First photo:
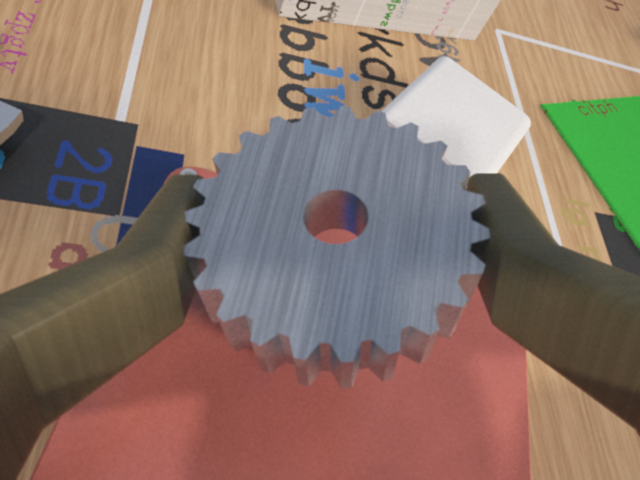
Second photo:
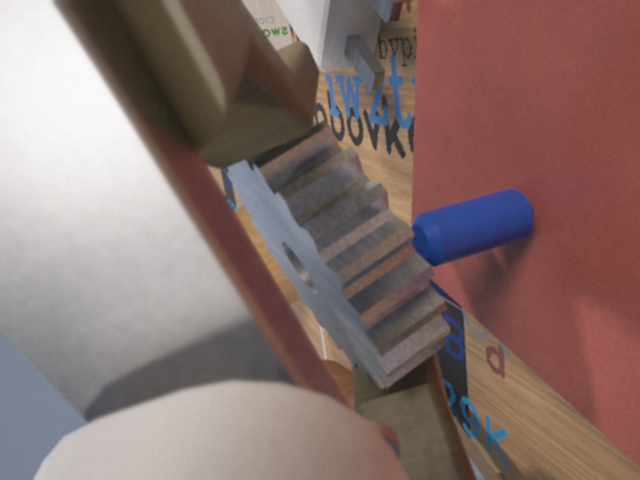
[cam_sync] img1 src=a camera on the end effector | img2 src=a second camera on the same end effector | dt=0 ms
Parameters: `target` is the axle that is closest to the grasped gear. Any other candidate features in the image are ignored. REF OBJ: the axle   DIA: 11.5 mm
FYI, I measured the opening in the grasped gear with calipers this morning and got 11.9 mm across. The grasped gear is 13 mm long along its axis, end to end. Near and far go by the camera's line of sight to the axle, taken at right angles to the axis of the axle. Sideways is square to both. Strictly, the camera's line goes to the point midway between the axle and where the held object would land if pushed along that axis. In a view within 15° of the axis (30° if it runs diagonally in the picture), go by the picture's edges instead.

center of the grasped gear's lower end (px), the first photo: (336, 253)
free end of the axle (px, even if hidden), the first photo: (294, 290)
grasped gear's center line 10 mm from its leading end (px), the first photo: (335, 226)
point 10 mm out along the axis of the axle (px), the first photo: (307, 267)
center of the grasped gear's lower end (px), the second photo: (355, 230)
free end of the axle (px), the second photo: (419, 242)
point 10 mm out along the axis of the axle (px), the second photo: (376, 255)
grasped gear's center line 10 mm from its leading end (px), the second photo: (314, 258)
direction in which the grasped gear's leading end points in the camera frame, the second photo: [0.81, -0.54, 0.21]
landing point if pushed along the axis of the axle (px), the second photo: (410, 215)
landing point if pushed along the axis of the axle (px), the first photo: (317, 282)

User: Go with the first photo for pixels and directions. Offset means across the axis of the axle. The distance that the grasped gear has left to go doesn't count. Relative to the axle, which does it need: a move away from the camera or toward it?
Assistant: toward

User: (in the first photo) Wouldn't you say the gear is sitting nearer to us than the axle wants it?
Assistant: No

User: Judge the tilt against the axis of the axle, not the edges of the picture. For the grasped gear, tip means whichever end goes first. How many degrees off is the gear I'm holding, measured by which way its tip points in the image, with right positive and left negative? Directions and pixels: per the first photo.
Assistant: 16°

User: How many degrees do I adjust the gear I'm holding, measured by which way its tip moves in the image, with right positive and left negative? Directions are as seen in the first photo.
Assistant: -16°

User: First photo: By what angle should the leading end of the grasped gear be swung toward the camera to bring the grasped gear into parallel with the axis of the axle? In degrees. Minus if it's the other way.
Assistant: 9

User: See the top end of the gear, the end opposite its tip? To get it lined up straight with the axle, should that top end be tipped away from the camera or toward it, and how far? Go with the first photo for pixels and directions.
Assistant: Away from the camera, 9 degrees.

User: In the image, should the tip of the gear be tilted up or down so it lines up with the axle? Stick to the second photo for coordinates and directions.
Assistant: down
